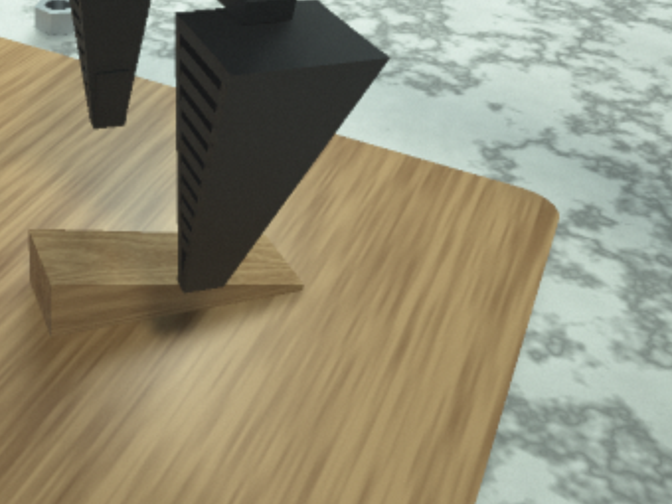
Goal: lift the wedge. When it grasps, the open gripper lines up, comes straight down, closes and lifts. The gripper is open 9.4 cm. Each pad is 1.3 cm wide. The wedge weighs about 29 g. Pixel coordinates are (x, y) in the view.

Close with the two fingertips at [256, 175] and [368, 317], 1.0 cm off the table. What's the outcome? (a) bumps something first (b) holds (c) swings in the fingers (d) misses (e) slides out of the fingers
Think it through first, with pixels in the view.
Way in: clear.
Between the pads: nothing. They close 3.3 cm to the side of it.
Answer: d
